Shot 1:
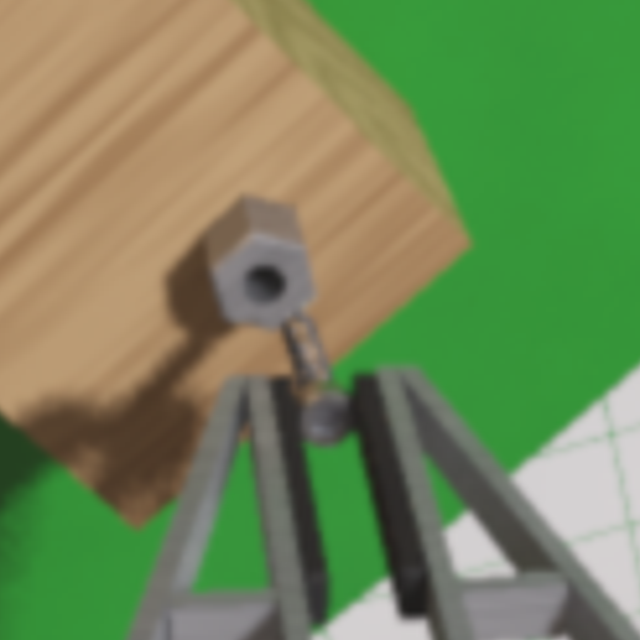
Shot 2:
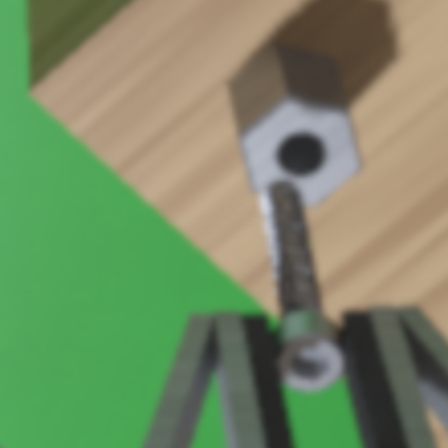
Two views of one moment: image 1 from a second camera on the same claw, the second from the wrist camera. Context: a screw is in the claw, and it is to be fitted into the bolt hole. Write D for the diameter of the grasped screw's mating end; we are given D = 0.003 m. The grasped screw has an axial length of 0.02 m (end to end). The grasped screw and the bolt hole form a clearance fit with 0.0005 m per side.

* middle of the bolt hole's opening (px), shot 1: (264, 284)
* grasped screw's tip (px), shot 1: (297, 327)
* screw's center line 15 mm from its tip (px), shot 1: (319, 395)
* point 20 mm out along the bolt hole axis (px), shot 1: (284, 386)
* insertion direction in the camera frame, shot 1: [0.02, -0.29, 0.96]
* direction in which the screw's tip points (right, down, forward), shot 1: [0.01, -0.22, 0.97]
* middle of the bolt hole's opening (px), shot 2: (301, 154)
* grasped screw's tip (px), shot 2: (282, 195)
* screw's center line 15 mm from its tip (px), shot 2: (302, 319)
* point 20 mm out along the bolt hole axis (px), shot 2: (335, 293)
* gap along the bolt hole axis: 7.6 mm
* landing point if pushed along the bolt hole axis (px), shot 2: (271, 146)
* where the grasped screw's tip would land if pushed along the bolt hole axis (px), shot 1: (289, 291)
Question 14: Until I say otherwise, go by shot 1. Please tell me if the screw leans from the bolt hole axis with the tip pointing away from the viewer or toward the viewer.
away
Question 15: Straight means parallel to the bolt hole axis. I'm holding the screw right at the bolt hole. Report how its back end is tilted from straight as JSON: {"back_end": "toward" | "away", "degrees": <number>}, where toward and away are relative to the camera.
{"back_end": "toward", "degrees": 4}
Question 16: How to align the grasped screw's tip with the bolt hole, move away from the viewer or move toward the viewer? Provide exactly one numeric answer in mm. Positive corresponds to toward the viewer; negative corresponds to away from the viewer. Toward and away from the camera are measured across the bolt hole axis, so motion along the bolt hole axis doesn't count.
1.1
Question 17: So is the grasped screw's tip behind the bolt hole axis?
yes
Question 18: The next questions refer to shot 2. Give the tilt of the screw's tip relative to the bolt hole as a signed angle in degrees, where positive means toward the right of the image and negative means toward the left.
+2°
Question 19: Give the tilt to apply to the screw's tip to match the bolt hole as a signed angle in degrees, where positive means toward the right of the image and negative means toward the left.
-2°
